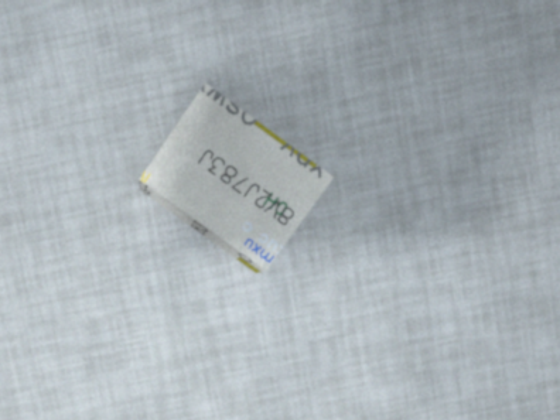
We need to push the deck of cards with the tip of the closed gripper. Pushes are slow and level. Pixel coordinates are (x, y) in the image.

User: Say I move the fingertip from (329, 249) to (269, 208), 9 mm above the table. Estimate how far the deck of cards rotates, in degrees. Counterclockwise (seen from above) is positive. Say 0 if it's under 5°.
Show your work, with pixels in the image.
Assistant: In the image, it goes mostly left.
The center of mass is at (232, 183).
The push's line passes through the center of mass.
Pushing left, through the center of mass, slides it with almost no turn.
Answer: 0
